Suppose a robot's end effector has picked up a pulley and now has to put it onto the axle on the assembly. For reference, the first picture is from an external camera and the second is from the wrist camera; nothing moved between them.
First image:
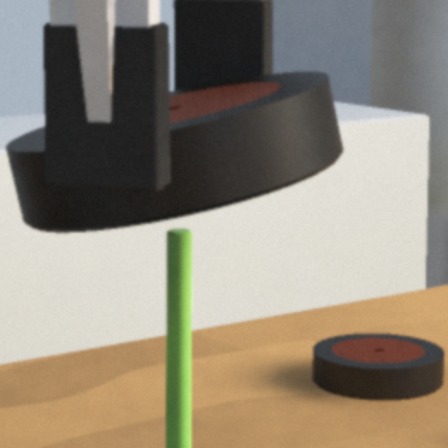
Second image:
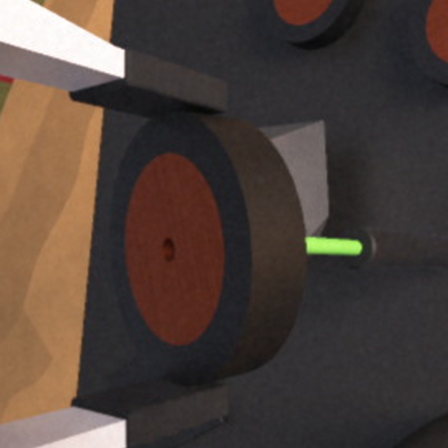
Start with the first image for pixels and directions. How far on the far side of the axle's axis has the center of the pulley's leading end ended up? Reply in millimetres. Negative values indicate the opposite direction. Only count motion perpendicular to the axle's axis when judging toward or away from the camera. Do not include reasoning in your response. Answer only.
-1
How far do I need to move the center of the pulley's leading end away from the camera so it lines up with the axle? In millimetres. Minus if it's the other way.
1
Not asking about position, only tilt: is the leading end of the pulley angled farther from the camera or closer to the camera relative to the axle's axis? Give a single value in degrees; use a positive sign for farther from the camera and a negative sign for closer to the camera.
0
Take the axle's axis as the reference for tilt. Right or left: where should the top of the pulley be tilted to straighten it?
right
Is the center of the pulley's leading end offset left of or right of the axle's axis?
Right
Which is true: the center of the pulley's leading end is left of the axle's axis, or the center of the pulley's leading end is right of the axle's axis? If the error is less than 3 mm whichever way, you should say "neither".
neither
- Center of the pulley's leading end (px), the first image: [184, 186]
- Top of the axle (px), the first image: [179, 230]
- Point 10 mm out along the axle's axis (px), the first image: [179, 163]
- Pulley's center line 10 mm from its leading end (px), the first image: [170, 120]
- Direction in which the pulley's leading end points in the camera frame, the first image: [0.21, 0.97, 0.13]
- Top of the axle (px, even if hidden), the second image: [242, 242]
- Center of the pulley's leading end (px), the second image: [223, 246]
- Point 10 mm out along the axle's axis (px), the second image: [207, 240]
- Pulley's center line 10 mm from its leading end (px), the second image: [177, 249]
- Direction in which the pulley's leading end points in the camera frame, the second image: [0.72, -0.05, 0.69]
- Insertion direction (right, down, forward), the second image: [0.56, 0.02, 0.83]
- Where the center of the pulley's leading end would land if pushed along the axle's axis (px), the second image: [247, 247]
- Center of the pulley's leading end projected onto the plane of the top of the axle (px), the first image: [184, 232]
